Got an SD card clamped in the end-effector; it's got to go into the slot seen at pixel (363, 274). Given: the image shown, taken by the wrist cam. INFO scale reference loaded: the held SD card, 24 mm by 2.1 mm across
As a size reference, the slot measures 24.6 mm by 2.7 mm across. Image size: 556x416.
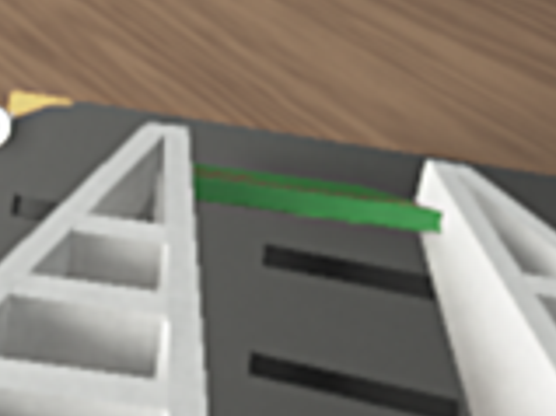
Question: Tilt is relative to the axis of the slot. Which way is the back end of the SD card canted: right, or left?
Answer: It's canted right.

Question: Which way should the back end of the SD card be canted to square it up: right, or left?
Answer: It should be canted left.

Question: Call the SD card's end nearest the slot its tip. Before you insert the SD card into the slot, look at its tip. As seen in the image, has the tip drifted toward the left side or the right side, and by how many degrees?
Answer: The left side, 19 degrees

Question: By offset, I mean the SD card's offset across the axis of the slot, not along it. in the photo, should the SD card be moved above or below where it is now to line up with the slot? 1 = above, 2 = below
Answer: 2

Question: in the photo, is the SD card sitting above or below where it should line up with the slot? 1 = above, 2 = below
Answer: 1

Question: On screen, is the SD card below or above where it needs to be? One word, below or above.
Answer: above

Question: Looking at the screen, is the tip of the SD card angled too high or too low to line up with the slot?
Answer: Too high

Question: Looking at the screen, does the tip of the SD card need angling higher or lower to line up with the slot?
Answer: Lower

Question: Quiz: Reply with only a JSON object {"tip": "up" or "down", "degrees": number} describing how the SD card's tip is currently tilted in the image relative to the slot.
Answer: {"tip": "up", "degrees": 5}

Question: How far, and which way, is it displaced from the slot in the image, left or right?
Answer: 11.2 mm left

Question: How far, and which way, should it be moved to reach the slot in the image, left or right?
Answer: 11.2 mm right

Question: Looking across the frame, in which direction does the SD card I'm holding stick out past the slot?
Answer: To the left.

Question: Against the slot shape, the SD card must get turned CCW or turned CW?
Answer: CW

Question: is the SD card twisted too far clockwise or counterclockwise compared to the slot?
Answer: counterclockwise
